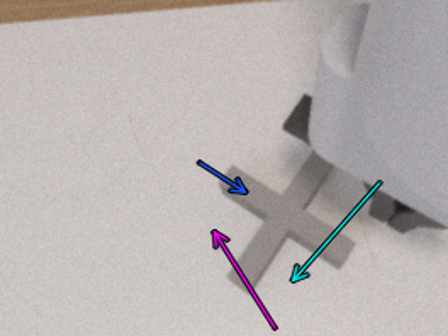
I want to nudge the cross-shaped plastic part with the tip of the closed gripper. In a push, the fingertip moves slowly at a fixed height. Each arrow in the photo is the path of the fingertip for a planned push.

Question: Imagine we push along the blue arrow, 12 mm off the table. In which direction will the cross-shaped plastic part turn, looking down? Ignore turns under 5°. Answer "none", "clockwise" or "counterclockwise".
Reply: none
